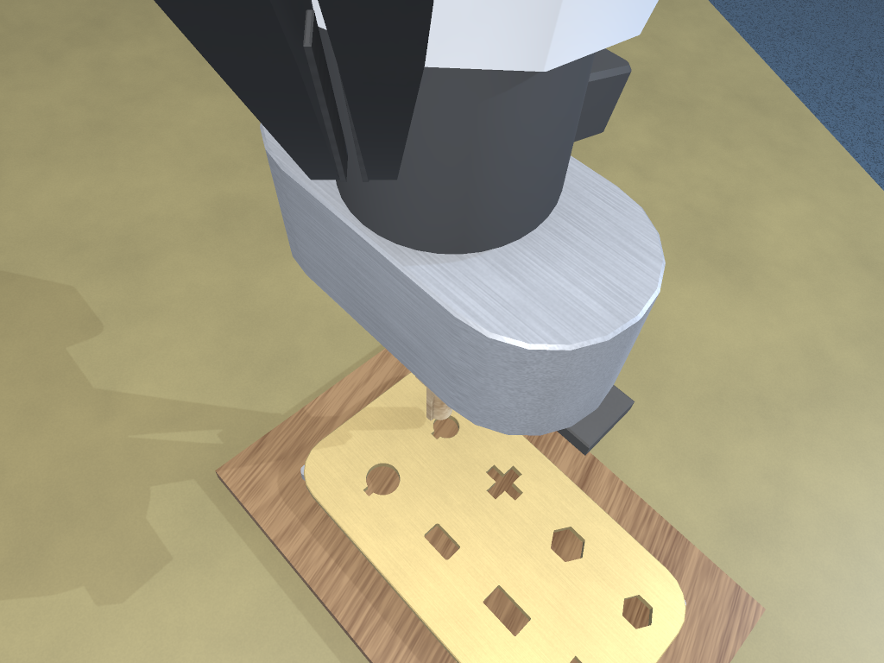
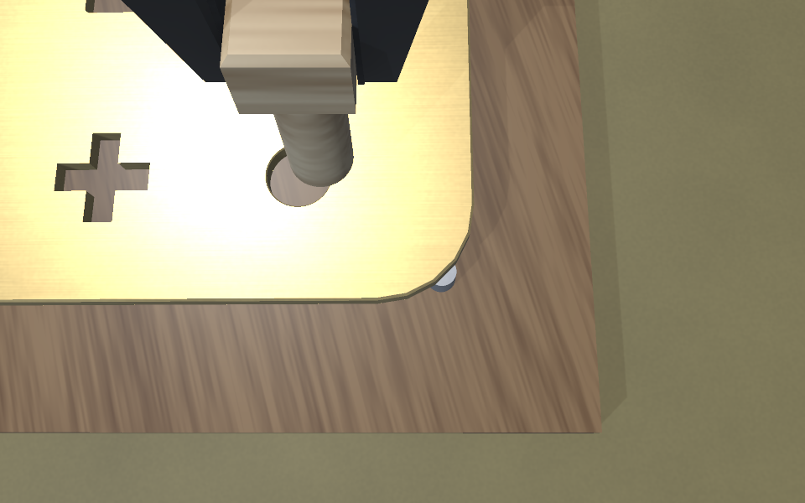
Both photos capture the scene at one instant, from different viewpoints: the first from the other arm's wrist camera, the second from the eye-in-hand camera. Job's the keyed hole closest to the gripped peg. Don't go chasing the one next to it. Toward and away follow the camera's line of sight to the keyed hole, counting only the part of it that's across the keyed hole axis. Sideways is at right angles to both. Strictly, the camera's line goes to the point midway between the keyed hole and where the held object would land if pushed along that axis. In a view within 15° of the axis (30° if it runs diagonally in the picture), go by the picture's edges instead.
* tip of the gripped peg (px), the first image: (440, 409)
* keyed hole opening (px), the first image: (446, 425)
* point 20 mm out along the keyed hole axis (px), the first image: (451, 403)
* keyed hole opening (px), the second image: (298, 174)
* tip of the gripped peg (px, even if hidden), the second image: (321, 159)
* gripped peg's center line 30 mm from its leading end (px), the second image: (297, 50)
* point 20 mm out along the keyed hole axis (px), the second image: (276, 126)
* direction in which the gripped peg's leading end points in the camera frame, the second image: [0.00, 0.33, 0.95]
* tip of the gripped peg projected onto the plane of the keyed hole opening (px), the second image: (327, 175)
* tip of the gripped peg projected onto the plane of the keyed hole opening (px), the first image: (438, 417)
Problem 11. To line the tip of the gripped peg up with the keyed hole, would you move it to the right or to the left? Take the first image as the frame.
right
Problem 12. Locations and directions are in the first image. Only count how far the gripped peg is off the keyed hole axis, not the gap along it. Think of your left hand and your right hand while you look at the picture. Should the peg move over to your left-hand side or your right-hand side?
It should move over to the right-hand side.
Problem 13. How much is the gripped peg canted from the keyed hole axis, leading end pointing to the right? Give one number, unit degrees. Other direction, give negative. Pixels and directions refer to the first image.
4
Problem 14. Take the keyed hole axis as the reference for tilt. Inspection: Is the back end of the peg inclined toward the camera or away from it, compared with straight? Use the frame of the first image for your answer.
The back end is inclined 3° toward the camera.
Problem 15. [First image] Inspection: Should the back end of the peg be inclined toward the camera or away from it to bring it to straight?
The back end should be inclined 3° away from the camera.
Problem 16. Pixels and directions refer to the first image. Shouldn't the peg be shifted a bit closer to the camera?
Yes
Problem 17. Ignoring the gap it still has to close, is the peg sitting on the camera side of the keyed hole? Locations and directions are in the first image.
No
